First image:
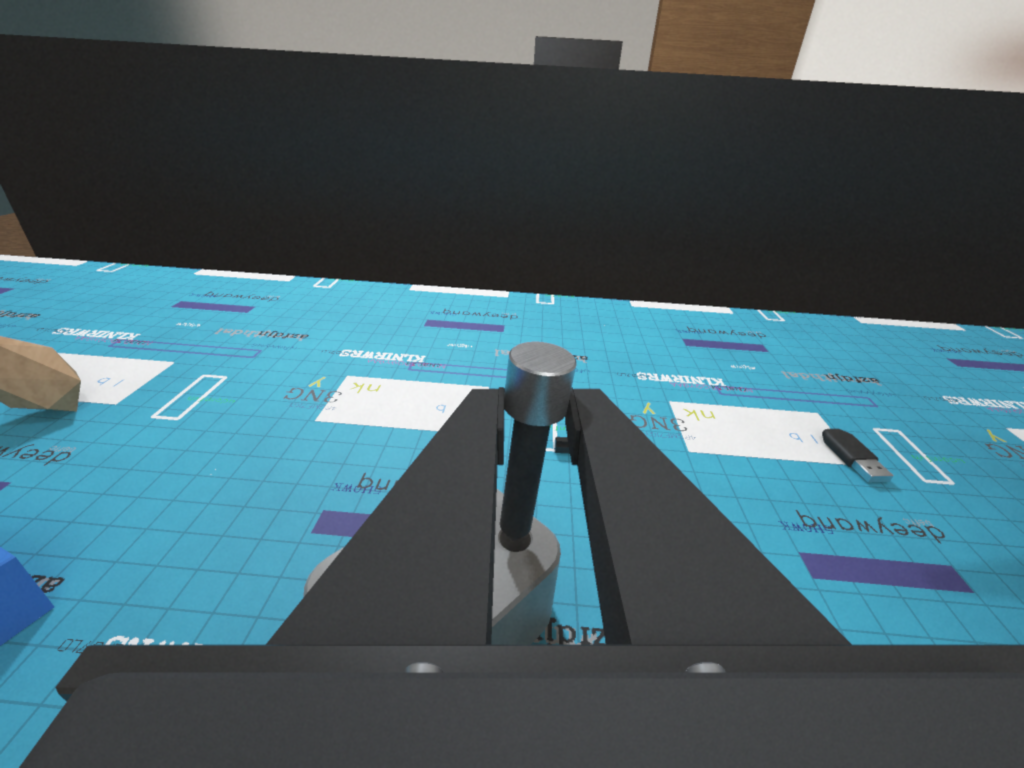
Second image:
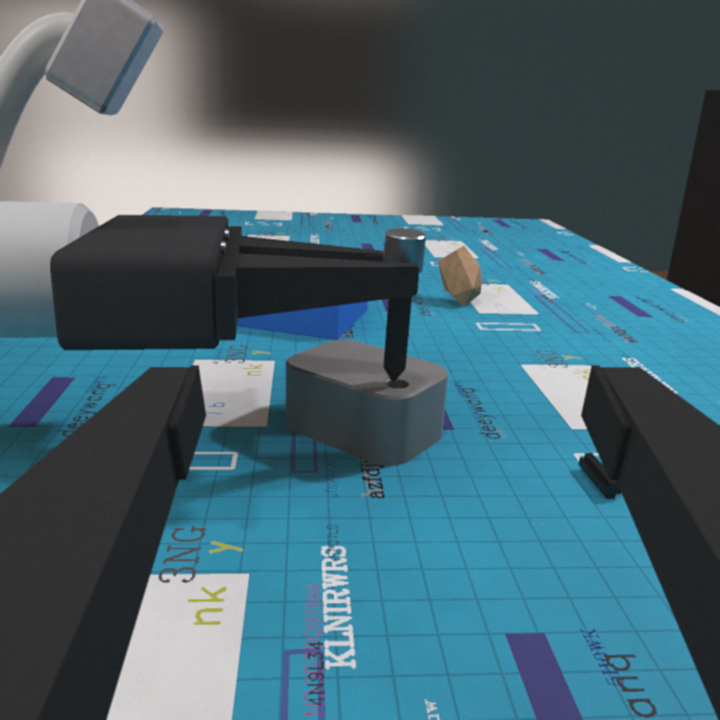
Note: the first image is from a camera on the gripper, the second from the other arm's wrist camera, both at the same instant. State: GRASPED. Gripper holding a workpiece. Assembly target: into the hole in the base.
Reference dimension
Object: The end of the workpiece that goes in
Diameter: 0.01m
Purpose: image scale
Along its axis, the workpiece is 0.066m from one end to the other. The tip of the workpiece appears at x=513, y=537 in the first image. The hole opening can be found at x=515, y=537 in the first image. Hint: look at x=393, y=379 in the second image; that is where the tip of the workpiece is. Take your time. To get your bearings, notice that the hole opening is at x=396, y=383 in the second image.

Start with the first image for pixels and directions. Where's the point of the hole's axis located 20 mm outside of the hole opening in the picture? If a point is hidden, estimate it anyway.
x=518, y=493
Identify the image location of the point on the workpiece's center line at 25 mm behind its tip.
x=522, y=480
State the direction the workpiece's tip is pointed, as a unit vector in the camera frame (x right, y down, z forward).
[-0.11, 0.85, 0.52]
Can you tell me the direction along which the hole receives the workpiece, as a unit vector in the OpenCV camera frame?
[-0.05, 0.85, 0.53]
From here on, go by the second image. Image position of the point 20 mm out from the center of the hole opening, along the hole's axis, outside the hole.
x=399, y=341
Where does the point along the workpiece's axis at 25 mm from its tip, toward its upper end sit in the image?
x=397, y=327
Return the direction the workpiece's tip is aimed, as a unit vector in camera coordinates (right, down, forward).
[-0.06, 0.91, 0.41]
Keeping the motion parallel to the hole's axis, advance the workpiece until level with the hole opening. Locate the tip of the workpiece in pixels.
x=393, y=383
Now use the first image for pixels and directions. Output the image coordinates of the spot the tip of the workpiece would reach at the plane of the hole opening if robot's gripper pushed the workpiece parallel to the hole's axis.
x=513, y=541
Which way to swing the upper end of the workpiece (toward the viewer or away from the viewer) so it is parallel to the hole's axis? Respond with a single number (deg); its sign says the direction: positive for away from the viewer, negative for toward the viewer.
0
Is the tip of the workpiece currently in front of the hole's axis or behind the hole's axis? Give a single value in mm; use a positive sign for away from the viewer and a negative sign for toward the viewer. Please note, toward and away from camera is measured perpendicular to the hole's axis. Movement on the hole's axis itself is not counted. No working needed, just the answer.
-2
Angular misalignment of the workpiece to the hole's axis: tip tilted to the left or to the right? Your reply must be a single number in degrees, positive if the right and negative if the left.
-3
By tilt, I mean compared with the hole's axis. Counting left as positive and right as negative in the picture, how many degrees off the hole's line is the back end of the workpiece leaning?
-3°
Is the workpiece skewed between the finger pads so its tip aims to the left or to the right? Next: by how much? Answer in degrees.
6 degrees left
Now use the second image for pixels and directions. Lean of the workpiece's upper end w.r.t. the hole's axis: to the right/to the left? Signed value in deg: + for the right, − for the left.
1
